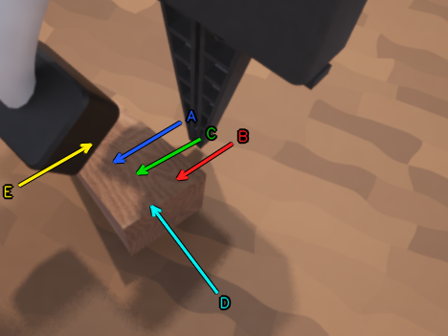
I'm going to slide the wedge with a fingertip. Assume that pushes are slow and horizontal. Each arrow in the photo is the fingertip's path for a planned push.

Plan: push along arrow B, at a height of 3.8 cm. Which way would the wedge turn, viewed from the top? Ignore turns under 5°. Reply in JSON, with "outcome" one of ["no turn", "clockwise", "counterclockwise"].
{"outcome": "clockwise"}

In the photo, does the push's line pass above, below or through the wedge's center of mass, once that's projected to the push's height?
Below it

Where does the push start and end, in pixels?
From (231, 144) to (178, 178)
